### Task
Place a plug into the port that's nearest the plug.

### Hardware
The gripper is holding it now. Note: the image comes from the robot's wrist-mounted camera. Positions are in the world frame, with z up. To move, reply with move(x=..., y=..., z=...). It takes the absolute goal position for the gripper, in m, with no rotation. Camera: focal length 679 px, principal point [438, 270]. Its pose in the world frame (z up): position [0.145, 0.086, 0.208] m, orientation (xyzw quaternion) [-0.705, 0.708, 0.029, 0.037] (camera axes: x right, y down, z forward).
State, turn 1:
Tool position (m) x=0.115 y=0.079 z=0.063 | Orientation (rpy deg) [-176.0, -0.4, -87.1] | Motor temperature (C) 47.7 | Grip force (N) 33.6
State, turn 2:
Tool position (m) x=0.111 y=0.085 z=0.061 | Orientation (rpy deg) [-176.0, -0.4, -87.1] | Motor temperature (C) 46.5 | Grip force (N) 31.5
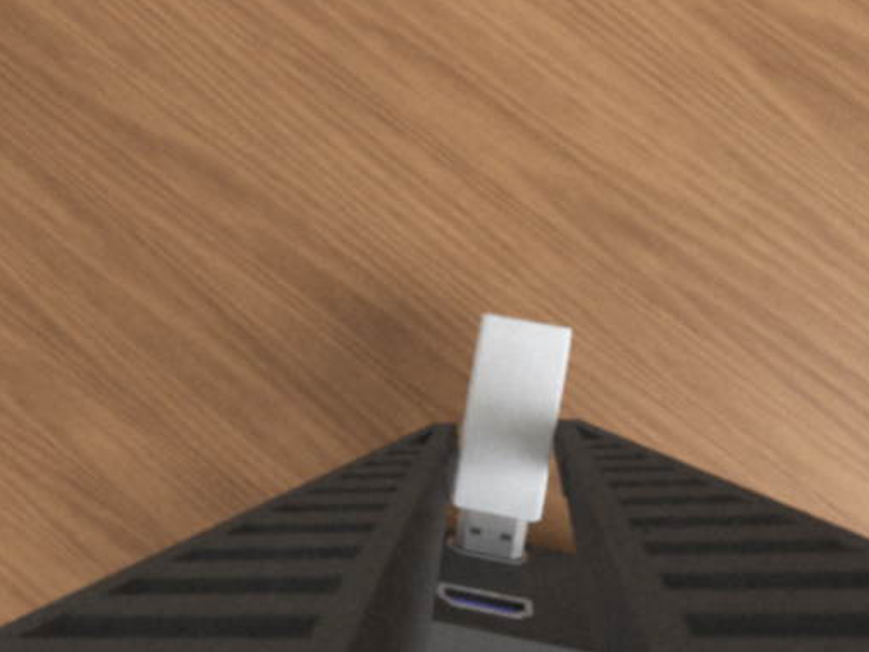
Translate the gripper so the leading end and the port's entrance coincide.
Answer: move(x=0.111, y=0.085, z=0.061)
